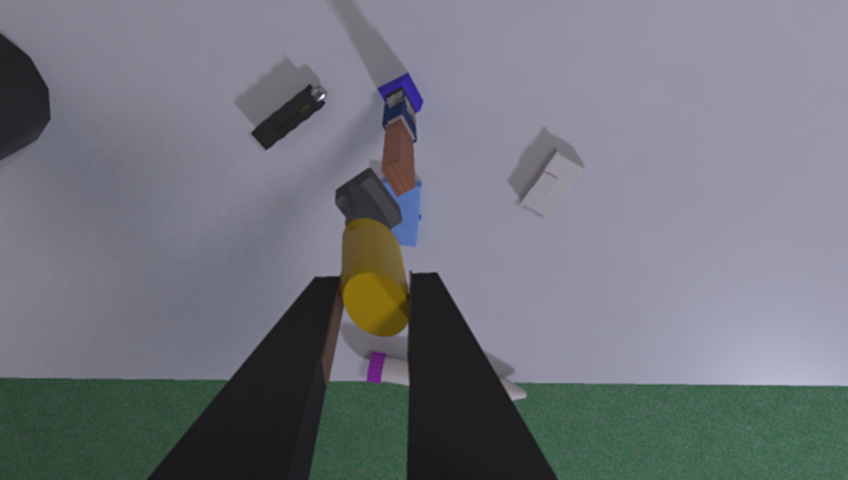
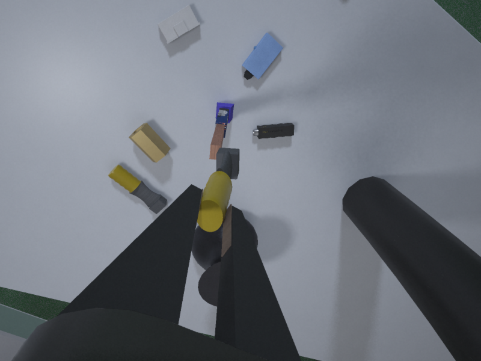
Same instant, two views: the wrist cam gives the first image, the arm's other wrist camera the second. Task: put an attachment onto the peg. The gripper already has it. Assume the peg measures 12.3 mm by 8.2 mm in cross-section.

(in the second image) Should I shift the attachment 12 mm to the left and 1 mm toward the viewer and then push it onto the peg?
No. Swing the attachment's rear end 5 degrees to the right, pivoting on its leading end. Turn it 5 degrees clockwise, as seen from its rear end. Then make that move, and push it straight on.
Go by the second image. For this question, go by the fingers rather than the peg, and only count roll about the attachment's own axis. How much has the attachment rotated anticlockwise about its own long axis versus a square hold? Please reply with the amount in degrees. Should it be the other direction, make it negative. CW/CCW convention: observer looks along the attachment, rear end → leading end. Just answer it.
31
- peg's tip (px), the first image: (398, 179)
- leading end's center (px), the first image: (368, 199)
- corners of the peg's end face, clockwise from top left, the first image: (381, 170), (400, 160), (415, 187), (396, 197)
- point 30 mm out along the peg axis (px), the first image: (397, 209)
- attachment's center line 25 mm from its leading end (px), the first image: (370, 224)
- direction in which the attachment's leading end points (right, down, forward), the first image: [-0.11, -0.39, 0.91]
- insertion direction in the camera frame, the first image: [-0.03, -0.43, 0.90]
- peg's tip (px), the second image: (215, 152)
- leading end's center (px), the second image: (229, 160)
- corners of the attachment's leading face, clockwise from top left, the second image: (219, 147), (239, 148), (239, 172), (219, 171)
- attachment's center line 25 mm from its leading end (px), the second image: (224, 173)
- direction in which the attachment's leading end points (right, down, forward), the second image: [0.11, -0.43, 0.90]
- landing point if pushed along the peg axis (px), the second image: (229, 155)
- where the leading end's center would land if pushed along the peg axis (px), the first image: (369, 190)
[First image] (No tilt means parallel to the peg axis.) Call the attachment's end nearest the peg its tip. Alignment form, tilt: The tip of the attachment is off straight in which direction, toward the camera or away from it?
The tip is off straight by 3° away from the camera.
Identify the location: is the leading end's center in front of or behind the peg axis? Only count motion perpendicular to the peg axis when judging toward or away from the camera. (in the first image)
behind
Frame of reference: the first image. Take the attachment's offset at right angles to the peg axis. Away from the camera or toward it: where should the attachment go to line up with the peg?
Toward it
